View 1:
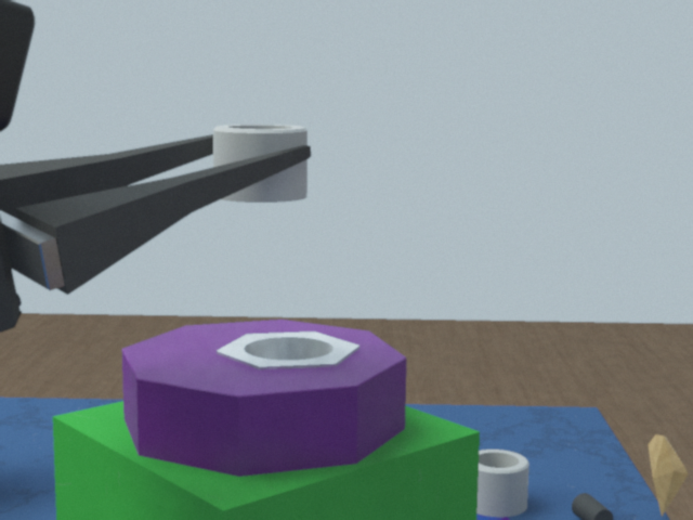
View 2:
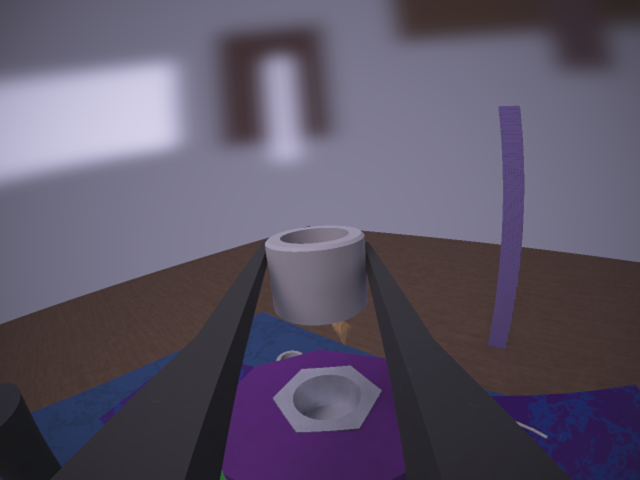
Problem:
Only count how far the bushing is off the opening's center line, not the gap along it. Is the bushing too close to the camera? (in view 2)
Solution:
Yes.
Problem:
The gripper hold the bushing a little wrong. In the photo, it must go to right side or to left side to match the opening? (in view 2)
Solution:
Left side
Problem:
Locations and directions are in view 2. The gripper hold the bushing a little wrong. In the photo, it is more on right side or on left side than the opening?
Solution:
Right side
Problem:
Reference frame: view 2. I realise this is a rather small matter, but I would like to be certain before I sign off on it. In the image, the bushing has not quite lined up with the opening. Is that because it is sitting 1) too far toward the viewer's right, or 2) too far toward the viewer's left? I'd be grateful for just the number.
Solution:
1
